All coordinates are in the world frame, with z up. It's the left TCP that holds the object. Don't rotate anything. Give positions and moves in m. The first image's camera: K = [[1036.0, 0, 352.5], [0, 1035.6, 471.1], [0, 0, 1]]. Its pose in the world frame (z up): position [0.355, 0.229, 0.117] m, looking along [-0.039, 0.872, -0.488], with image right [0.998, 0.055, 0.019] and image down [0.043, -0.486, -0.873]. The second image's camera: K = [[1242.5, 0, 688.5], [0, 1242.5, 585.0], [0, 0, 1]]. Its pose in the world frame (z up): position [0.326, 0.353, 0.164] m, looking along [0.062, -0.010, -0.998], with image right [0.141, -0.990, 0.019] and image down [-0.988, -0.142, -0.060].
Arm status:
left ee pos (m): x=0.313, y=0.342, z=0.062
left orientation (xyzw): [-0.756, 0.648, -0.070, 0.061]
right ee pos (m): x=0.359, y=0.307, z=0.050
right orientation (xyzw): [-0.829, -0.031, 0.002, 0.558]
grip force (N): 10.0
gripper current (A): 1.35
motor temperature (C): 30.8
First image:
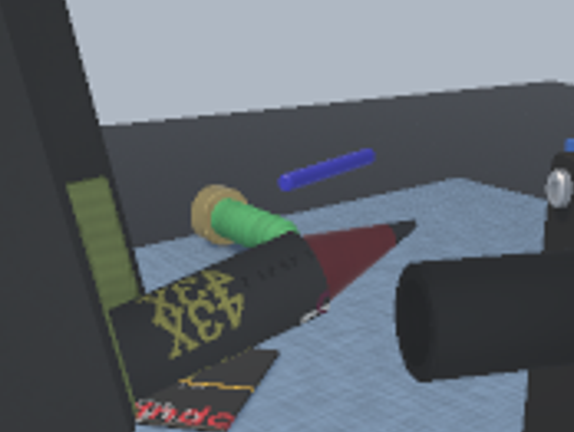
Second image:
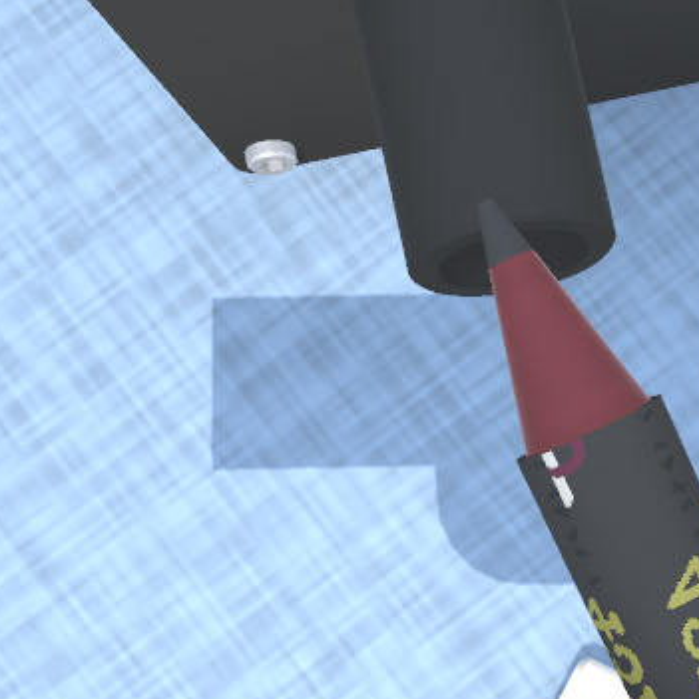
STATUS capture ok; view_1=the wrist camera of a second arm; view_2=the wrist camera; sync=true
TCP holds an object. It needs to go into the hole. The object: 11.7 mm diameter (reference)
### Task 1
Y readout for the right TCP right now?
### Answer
0.307 m
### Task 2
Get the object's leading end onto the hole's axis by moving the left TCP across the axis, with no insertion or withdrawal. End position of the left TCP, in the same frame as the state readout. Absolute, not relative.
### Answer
x=0.313, y=0.342, z=0.048
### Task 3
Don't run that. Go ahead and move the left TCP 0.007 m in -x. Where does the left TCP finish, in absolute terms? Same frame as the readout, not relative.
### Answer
x=0.306, y=0.342, z=0.062
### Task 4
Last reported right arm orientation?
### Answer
[-0.829, -0.031, 0.002, 0.558]
